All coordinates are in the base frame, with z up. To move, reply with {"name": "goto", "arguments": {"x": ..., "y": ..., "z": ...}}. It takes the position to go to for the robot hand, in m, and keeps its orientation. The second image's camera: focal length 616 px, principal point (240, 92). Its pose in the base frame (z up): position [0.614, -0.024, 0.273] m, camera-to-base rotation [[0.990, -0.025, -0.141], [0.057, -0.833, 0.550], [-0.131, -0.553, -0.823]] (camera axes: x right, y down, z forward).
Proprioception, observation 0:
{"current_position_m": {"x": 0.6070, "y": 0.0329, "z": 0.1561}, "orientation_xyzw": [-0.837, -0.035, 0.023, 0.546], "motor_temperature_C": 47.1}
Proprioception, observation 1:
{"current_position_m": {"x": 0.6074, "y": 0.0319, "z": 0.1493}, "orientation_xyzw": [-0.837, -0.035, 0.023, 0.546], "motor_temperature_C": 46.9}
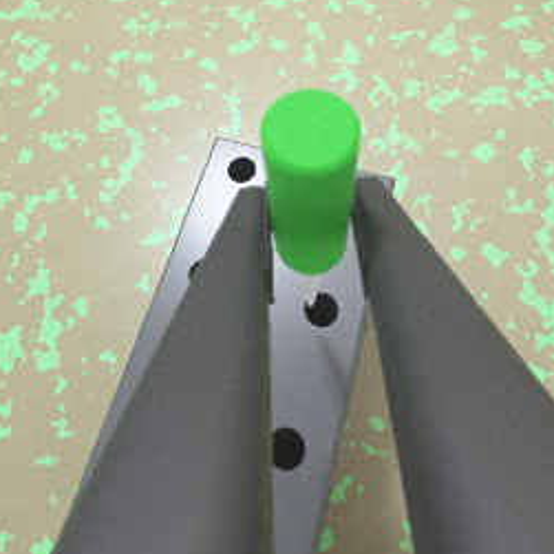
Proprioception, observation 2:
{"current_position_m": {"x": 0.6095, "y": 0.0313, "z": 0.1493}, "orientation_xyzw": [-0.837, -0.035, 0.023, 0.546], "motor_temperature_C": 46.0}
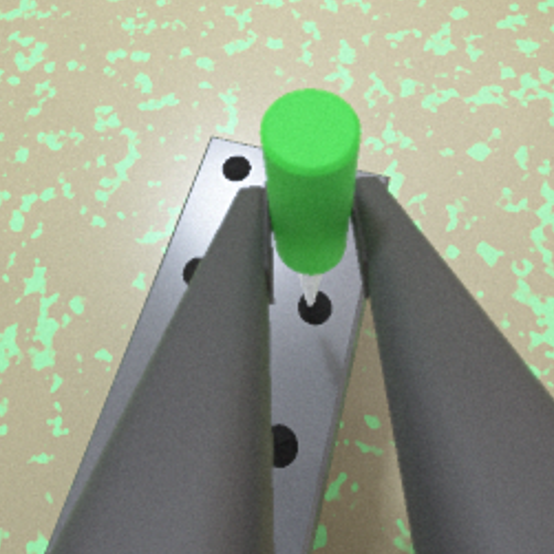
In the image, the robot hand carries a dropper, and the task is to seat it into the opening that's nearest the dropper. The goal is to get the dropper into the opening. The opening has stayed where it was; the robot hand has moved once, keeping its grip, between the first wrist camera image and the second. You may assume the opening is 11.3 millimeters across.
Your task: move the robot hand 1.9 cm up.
{"name": "goto", "arguments": {"x": 0.6095, "y": 0.0313, "z": 0.1683}}
